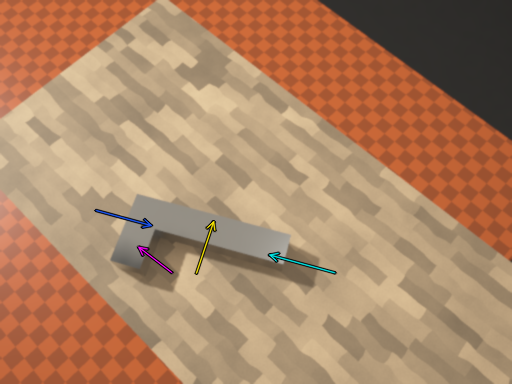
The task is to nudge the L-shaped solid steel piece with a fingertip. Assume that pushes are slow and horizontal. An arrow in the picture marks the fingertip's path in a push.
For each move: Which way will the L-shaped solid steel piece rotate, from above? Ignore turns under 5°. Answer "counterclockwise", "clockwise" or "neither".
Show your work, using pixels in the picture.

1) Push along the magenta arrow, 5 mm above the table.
Center of mass: (194, 235)
Path: (171, 272) to (138, 247)
Looking along the push, its line passes 31 mm left of the center of mass.
Pushing on the left turns it clockwise.
Answer: clockwise
